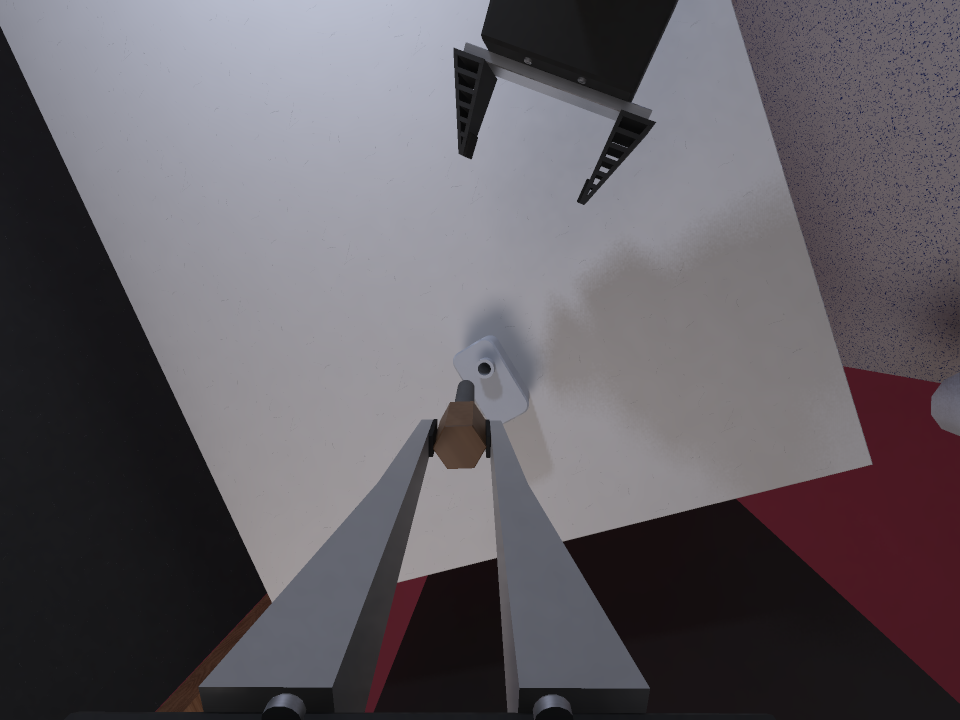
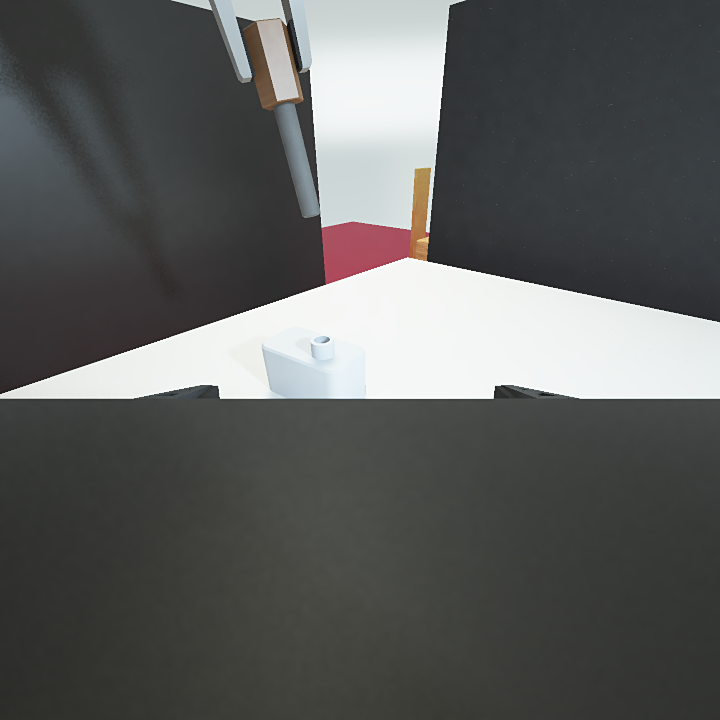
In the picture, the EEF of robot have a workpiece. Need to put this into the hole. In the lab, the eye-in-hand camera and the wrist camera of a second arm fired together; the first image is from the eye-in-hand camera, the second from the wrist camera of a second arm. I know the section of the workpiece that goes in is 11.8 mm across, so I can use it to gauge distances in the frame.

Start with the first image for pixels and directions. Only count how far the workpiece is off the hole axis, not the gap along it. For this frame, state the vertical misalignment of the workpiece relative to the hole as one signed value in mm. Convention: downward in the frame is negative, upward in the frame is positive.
+2 mm
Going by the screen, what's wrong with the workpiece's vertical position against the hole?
It's high
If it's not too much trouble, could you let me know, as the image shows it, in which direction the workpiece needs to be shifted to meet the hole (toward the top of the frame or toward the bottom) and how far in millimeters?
Toward the bottom of the frame, 2 mm
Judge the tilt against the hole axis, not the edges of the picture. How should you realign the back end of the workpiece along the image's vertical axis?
Tilt it up
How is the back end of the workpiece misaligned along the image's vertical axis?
Tilted down
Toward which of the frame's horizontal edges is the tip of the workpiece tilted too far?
Toward the top edge
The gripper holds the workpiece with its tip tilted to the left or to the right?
The tip is tilted to the left.
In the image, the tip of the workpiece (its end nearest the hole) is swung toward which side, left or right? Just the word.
left
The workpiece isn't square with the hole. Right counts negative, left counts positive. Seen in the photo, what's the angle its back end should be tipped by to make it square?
9°
